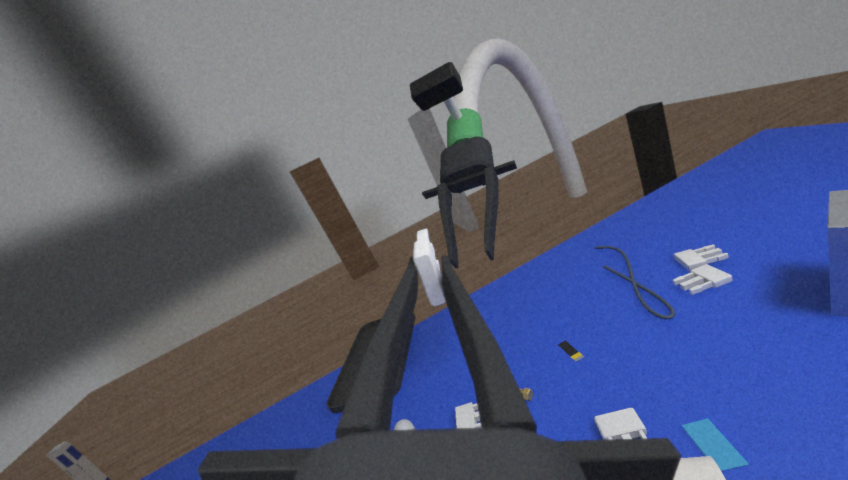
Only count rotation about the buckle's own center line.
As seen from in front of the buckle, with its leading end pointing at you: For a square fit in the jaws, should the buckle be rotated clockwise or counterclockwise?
Counterclockwise

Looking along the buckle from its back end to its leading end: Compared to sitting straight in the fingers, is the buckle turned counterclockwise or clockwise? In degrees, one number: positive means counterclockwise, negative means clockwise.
16
